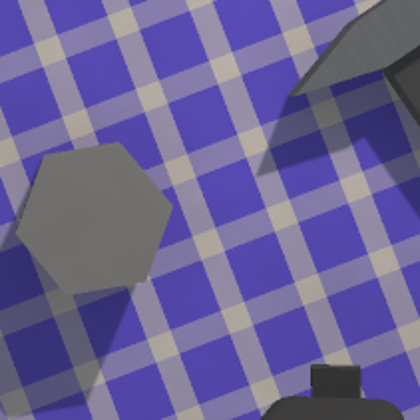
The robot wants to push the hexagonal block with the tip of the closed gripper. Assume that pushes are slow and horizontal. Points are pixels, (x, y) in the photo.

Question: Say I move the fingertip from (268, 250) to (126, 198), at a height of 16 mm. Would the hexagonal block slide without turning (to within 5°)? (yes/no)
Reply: no

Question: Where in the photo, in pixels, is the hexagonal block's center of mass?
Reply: (93, 216)

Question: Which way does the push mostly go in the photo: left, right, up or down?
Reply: left
